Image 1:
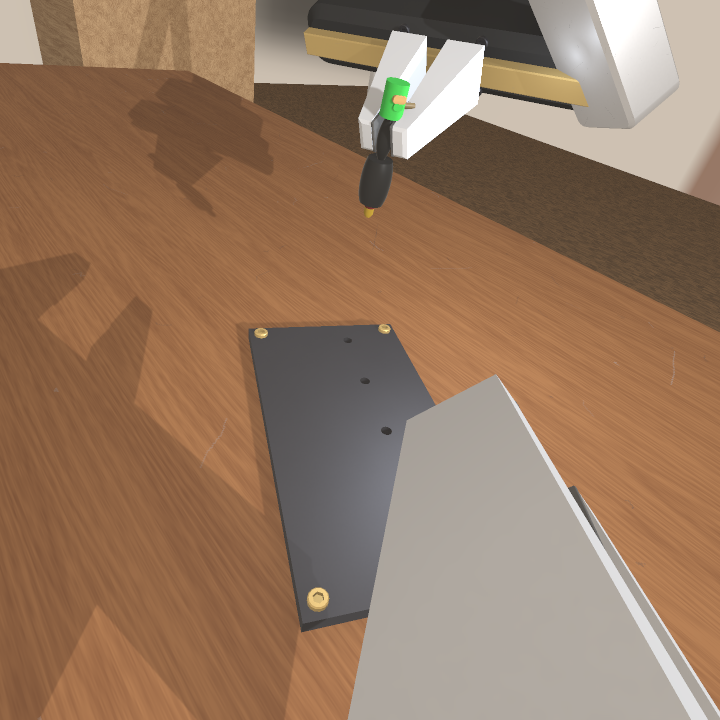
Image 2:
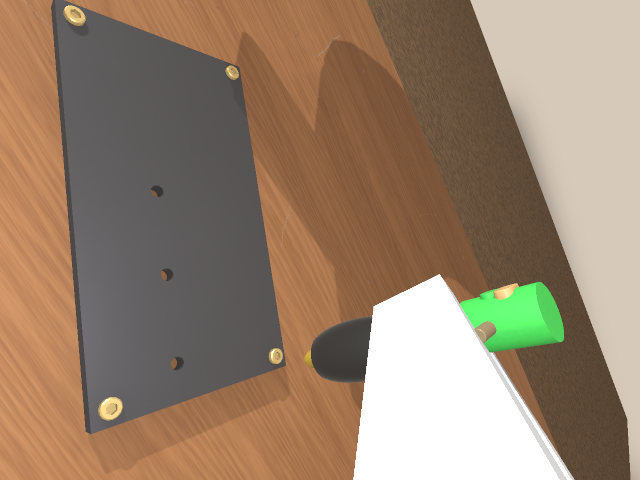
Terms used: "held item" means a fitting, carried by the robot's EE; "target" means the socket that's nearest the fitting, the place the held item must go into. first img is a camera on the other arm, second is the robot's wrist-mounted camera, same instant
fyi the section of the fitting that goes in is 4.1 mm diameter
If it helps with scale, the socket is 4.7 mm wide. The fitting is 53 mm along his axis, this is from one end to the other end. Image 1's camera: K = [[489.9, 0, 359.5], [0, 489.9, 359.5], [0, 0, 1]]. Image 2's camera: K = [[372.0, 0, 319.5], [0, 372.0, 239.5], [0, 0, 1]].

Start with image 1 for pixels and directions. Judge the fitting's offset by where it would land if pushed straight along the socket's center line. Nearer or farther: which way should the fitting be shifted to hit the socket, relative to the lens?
Farther
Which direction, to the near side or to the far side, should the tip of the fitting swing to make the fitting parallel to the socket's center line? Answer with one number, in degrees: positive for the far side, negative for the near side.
-7
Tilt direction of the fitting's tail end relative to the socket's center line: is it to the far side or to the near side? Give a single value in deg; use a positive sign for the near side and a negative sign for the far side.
7
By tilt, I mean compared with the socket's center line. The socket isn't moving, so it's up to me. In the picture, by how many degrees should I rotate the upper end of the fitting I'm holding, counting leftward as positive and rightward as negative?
3°
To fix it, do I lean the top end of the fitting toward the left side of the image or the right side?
Left side
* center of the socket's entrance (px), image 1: (347, 340)
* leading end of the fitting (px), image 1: (367, 216)
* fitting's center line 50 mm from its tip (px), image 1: (396, 90)
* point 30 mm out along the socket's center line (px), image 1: (356, 289)
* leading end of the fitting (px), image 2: (308, 359)
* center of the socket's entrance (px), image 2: (177, 363)
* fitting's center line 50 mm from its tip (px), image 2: (529, 315)
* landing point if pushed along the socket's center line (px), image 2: (179, 360)
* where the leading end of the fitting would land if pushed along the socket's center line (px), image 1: (346, 341)
